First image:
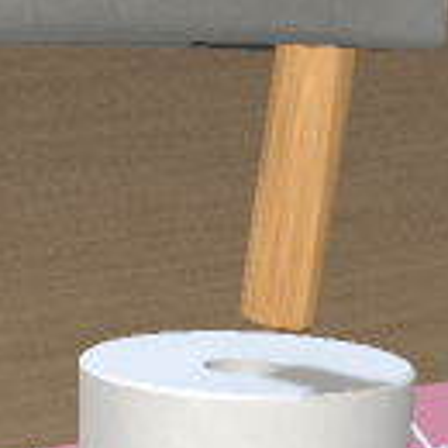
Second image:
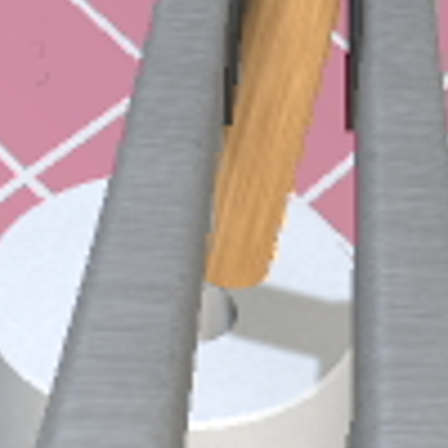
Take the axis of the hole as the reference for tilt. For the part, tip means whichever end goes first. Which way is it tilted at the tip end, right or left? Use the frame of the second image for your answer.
left
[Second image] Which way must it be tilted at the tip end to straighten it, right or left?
right
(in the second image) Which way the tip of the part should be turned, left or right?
It should be turned to the right.
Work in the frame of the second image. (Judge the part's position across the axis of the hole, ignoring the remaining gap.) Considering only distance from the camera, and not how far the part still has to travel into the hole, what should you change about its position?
Move it closer to the camera
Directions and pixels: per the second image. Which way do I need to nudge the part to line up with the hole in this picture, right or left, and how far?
Left, 2.7 mm
